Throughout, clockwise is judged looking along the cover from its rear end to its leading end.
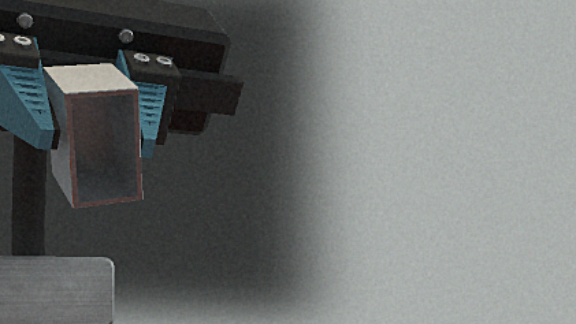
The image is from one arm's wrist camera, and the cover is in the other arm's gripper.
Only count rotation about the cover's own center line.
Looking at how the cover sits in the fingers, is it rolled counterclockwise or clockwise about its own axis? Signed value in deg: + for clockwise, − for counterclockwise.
11
